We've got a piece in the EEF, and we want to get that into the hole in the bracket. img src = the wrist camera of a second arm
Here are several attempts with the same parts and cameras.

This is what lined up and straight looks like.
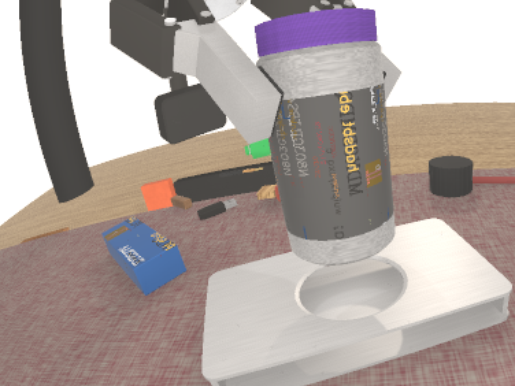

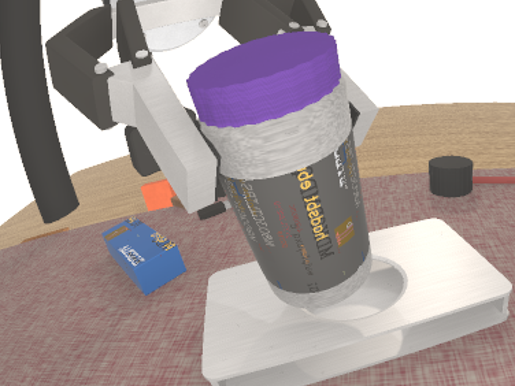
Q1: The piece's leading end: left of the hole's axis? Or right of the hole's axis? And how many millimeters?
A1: left, 12.6 mm
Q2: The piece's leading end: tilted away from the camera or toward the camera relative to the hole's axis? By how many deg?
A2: away, 17°
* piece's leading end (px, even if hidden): [319, 266]
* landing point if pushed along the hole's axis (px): [326, 297]

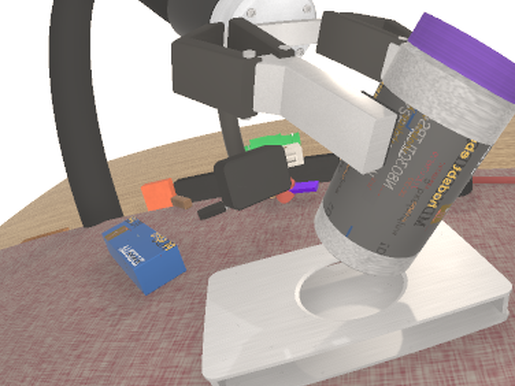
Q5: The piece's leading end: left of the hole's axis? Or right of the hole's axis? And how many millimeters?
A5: right, 8.6 mm
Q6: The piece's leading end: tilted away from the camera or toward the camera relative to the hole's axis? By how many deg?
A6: away, 12°
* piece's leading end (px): [362, 240]
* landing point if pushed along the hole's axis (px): [368, 285]

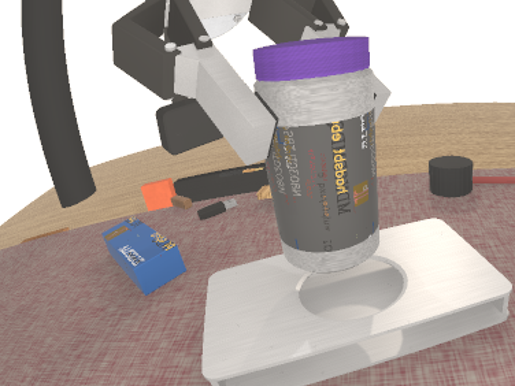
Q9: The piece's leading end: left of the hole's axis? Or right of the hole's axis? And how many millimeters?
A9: left, 6.0 mm
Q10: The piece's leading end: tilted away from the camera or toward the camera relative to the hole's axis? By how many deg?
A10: away, 5°
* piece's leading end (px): [331, 245]
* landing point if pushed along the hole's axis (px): [336, 272]
